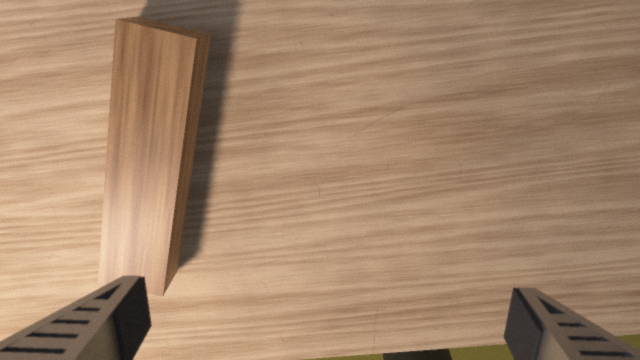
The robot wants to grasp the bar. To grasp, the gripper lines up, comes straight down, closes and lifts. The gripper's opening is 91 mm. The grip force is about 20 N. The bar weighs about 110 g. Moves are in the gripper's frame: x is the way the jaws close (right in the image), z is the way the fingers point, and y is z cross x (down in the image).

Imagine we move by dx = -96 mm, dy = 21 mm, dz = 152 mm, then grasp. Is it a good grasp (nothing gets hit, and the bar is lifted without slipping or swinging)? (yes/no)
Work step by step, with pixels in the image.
Open fingertips: (85, 166) and (241, 170)
Their height above the table: 17 mm
Way in: clear.
The fingers overlap it by 13 mm from their tips.
Width at the pads: 43 mm
Once gripped, the pads press on it about 10° from head-on.
Weight: about 110 g
Center of mass: (151, 164), 1 mm horizontally from the middle of where it's gripped
The pads can hold that.
Answer: yes

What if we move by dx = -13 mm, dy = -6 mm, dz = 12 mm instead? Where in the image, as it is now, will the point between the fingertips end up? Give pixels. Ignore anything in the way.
(281, 261)

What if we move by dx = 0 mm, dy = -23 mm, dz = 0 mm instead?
(328, 225)
